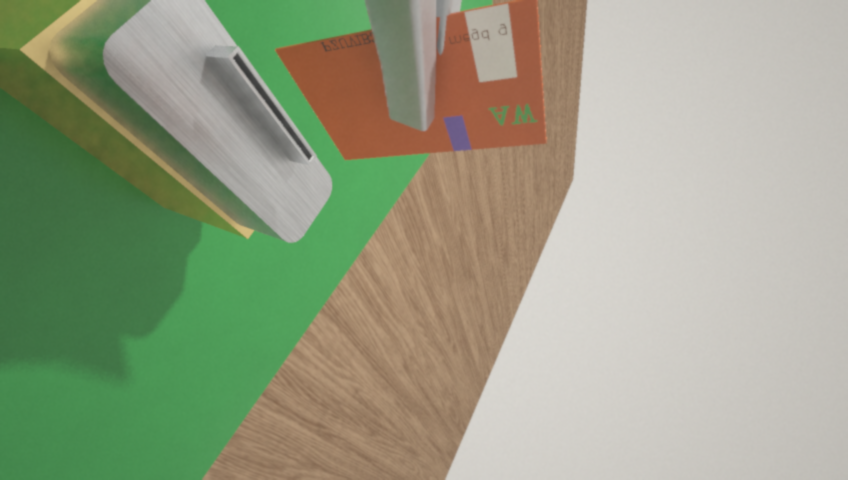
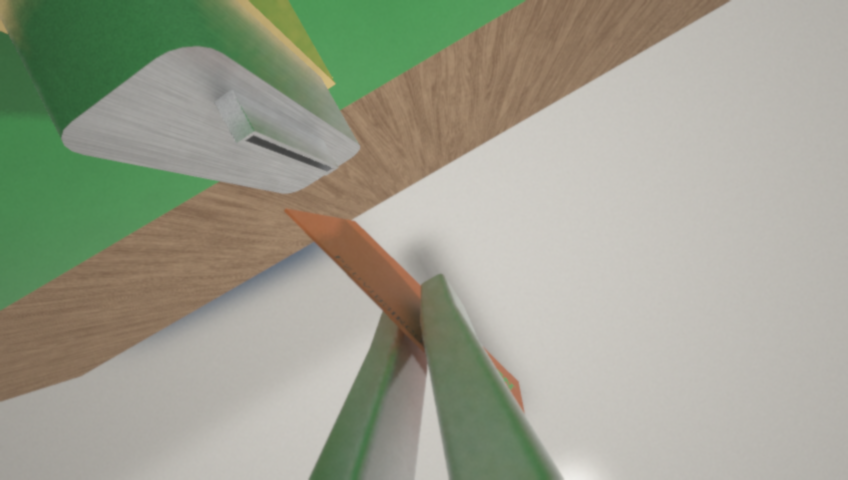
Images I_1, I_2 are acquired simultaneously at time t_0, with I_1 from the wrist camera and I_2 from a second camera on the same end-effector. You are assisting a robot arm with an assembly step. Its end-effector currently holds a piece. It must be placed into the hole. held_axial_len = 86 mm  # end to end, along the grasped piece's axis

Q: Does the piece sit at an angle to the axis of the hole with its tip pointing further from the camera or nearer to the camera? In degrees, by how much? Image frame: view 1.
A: Nearer, 10.6°
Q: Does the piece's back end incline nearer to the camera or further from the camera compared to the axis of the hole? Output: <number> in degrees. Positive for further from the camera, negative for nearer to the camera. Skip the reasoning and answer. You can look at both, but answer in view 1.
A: 10.6
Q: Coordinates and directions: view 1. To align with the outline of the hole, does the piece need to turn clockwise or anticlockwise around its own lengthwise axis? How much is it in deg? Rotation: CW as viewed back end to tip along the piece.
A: Anticlockwise, 1.1°
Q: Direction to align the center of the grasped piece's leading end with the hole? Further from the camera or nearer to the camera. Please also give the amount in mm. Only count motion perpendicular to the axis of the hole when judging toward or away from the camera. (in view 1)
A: Further, 2.9 mm
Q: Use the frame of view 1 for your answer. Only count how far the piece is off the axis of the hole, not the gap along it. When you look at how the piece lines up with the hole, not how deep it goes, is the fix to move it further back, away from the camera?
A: Yes
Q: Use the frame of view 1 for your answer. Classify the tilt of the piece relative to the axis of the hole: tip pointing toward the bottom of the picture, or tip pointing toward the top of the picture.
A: Down
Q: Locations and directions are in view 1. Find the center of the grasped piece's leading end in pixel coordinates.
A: (314, 111)
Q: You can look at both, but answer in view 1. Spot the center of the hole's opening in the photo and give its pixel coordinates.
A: (278, 113)
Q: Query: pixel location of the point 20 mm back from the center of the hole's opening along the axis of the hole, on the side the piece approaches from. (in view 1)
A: (313, 119)
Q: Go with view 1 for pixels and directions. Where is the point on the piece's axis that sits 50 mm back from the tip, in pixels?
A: (435, 95)
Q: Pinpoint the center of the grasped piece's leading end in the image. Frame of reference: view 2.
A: (326, 216)
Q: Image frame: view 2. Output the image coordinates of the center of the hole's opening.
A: (298, 158)
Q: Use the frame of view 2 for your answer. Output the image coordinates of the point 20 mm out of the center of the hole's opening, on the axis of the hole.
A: (326, 209)
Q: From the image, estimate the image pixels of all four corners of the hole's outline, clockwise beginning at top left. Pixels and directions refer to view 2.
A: (244, 141), (253, 136), (333, 169), (327, 172)
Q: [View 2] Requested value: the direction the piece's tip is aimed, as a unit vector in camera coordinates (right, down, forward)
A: [-0.71, -0.69, 0.13]
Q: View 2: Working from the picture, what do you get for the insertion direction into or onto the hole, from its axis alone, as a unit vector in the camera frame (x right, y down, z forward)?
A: [-0.49, -0.87, 0.07]
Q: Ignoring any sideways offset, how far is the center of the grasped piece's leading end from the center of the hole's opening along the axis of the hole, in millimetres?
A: 23.2 mm
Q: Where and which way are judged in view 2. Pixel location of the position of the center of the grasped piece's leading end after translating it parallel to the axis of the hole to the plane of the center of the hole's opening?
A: (292, 155)
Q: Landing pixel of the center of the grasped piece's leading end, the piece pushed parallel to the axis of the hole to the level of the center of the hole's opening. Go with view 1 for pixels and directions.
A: (273, 105)
